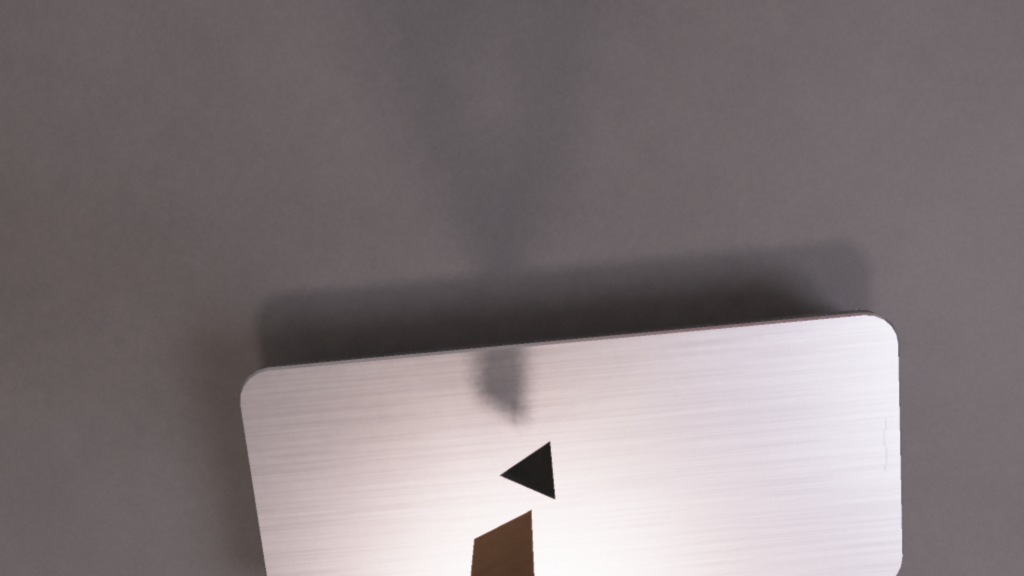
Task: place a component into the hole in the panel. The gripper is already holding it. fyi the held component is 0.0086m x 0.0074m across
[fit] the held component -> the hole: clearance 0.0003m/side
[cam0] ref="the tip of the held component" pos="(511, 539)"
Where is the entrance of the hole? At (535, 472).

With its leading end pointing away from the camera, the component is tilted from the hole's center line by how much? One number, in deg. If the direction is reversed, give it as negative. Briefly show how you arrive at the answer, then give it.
If it were straight, the component would be seen about 26° from end-on
It's seen about 26° from end-on
Its back end leans 26 - 26 = 0°
Answer: 0
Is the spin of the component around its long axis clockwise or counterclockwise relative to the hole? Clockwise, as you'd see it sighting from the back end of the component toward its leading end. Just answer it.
Clockwise
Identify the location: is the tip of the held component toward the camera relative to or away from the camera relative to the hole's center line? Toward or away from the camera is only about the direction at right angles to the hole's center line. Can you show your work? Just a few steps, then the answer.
Leading end at (511, 539), hole at (535, 472)
Gap along the axis ≈ 19.4 mm
Pushed straight in, it lands at (512, 481)
Its miss has a component of 8.8 px away from the camera
Scale that way ≈ 6.26 px/mm
Offset = 8.8 / 6.26 = 1.4 mm
Answer: Away
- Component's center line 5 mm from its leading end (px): (511, 558)
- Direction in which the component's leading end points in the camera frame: [0.00, -0.18, 0.98]
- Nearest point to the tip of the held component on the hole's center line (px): (538, 529)
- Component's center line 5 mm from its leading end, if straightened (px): (511, 558)
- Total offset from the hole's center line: 3.8 mm
